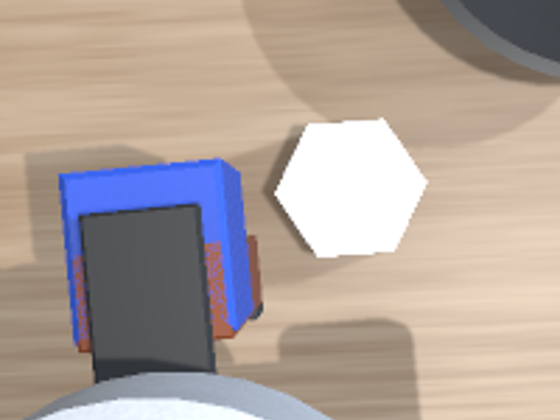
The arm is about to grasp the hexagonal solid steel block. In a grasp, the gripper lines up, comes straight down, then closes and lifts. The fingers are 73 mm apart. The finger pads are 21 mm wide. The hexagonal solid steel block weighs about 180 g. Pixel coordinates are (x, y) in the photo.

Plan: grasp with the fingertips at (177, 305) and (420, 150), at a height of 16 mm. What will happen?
It's held firmly, and lifts cleanly.
